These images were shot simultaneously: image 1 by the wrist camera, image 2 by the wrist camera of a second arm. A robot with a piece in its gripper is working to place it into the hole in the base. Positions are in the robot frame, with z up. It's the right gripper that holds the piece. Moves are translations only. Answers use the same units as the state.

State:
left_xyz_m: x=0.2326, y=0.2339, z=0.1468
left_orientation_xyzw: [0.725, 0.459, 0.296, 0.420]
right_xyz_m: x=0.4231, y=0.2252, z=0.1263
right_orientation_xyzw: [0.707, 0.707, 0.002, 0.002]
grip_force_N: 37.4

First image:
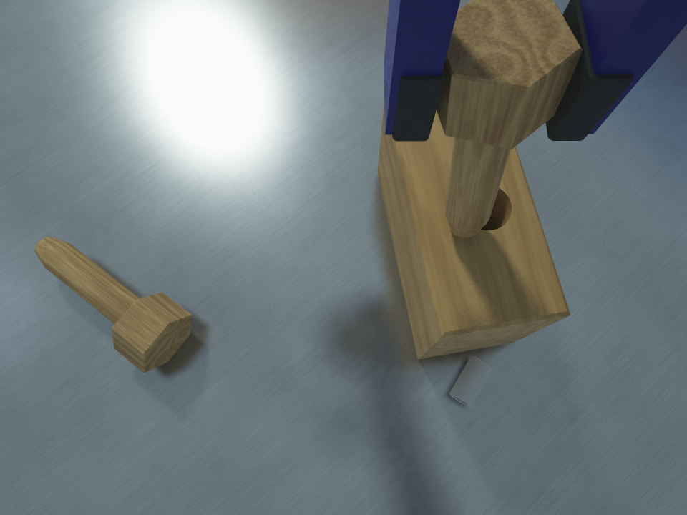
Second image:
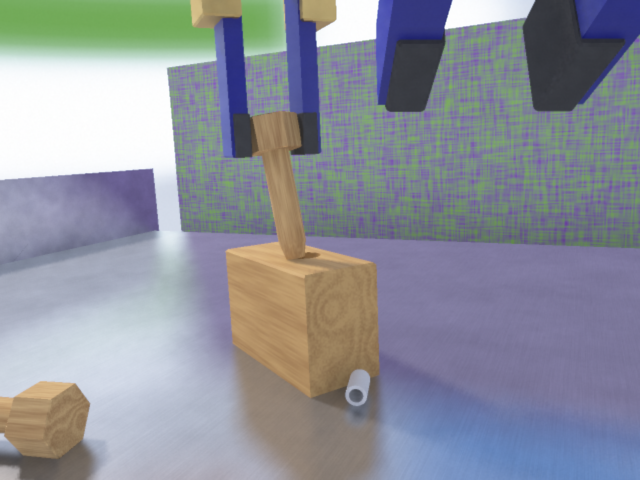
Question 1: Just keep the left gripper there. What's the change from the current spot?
x=0.0000, y=0.0000, z=0.0000

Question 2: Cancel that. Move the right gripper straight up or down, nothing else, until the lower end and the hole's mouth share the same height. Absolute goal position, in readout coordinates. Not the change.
x=0.4231, y=0.2252, z=0.1252
